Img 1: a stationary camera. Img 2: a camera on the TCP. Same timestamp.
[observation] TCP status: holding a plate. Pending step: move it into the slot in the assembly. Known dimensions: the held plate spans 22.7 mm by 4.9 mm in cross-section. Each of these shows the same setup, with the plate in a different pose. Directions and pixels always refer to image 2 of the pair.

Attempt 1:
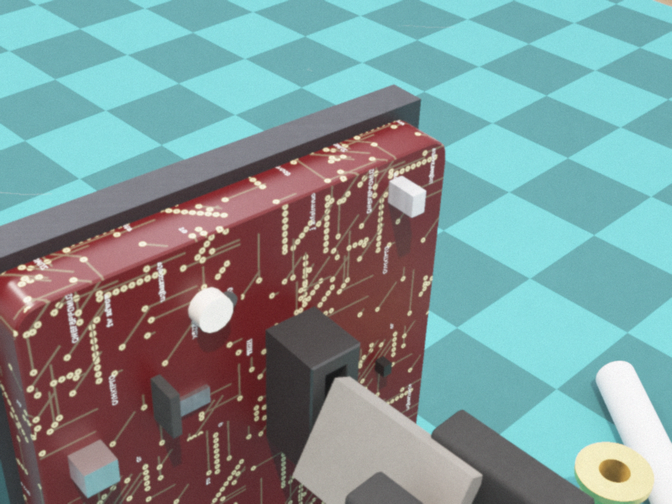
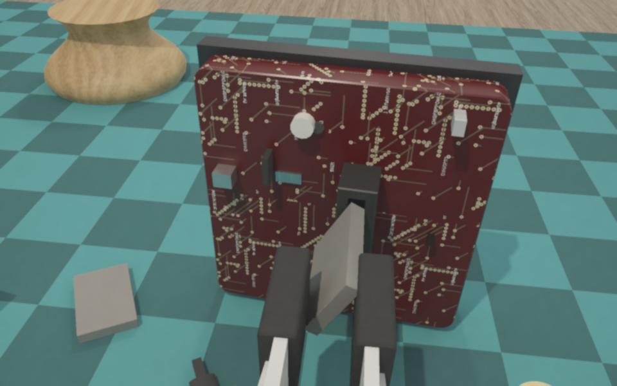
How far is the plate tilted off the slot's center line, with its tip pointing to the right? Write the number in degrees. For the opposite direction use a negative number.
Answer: -5.3
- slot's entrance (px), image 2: (354, 228)
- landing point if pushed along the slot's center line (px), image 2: (339, 225)
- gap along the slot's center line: 1.4 mm

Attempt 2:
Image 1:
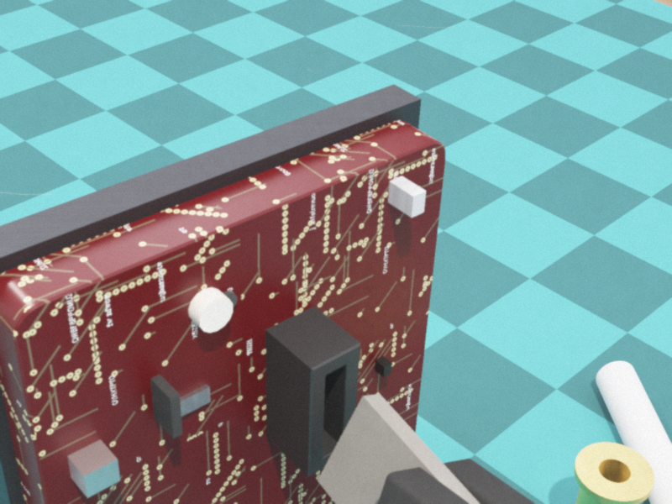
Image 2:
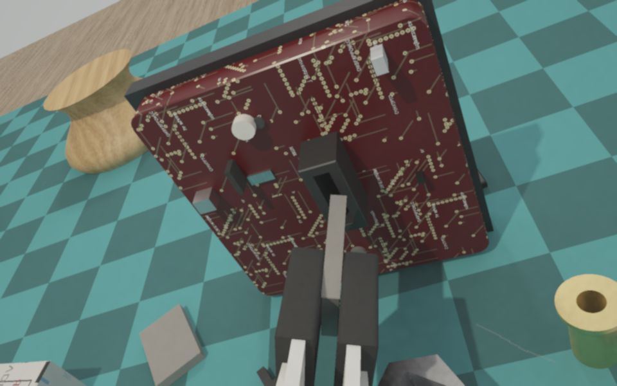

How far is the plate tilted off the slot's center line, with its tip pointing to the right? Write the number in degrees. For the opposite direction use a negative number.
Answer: 2.2
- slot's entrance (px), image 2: (334, 200)
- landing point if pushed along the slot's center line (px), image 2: (337, 207)
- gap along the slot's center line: 4.5 mm

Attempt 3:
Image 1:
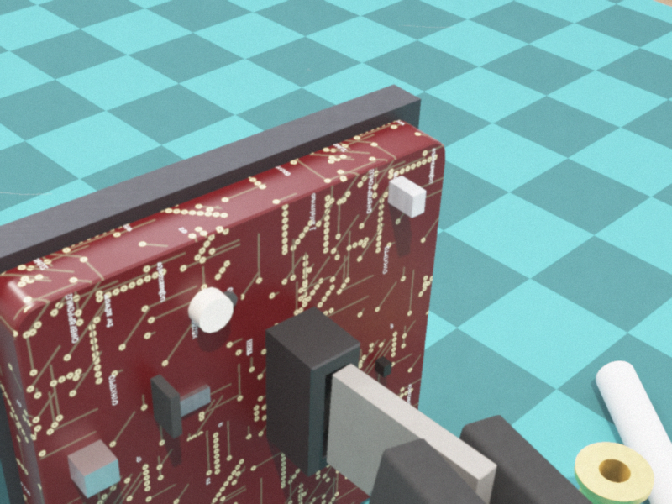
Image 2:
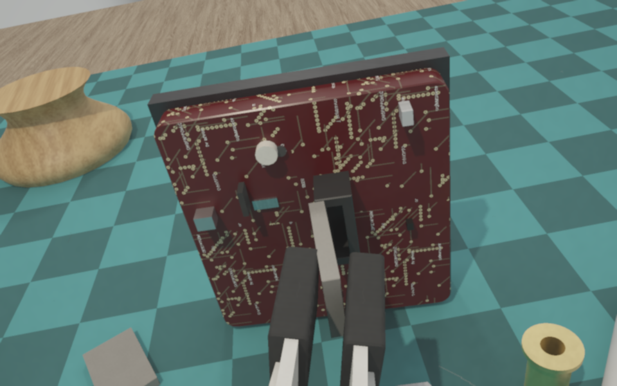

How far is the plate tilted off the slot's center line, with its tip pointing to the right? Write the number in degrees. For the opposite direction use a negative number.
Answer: -5.0
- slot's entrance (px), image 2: (338, 233)
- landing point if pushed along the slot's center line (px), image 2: (319, 216)
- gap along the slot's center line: 7.1 mm

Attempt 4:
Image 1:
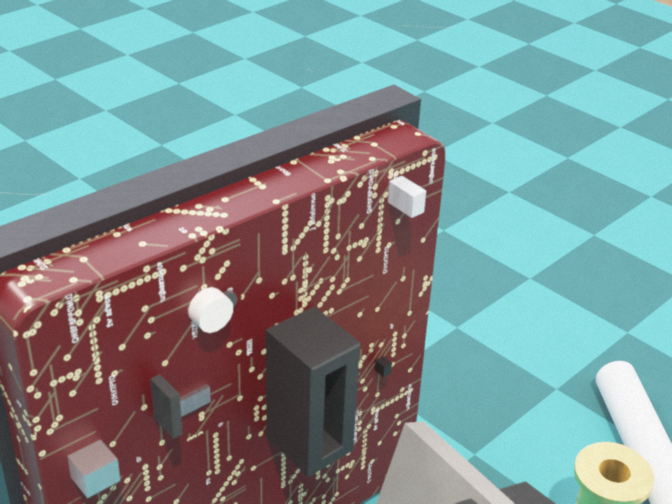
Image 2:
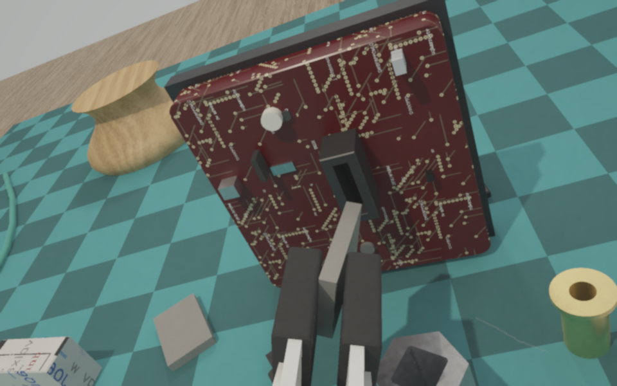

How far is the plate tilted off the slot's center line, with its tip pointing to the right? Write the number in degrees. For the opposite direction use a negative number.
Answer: 9.4
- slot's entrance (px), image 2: (350, 190)
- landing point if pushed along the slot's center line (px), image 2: (353, 194)
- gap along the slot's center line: 18.3 mm

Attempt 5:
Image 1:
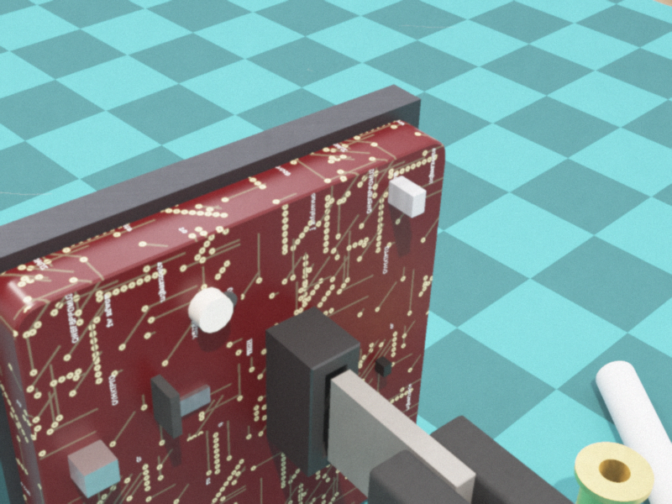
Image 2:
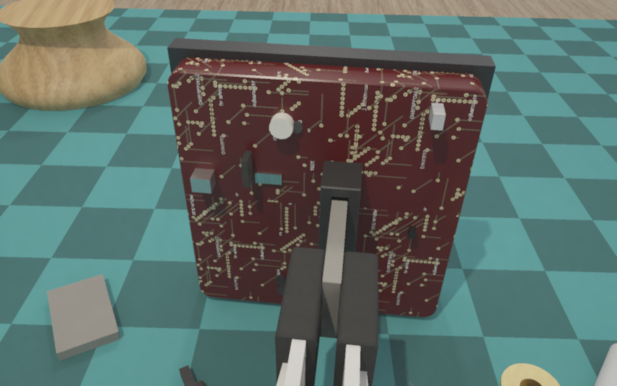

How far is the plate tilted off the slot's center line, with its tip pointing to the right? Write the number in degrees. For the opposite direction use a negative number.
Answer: 0.0
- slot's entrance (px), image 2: (338, 225)
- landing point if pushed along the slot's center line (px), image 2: (338, 225)
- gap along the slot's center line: 1.1 mm

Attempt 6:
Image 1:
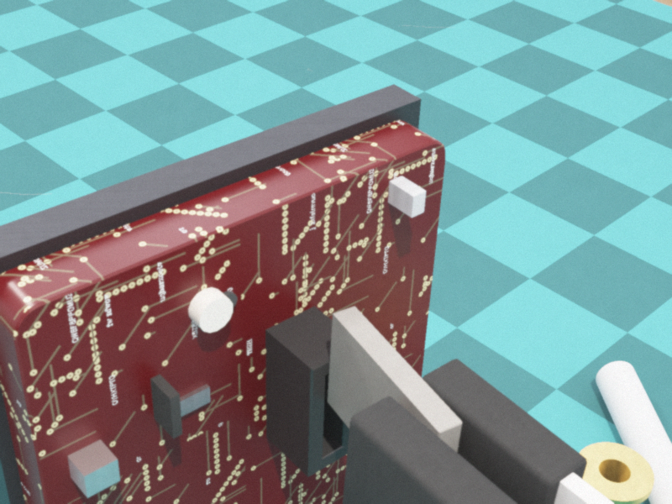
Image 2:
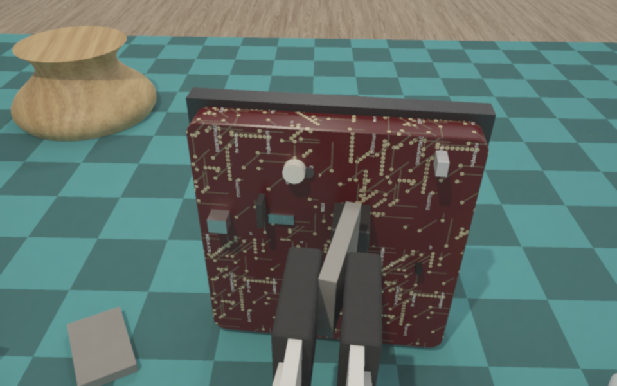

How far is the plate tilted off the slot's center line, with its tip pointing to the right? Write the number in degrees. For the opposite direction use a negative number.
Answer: 9.2
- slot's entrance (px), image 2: (348, 265)
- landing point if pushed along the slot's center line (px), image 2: (351, 229)
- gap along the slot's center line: 0.6 mm
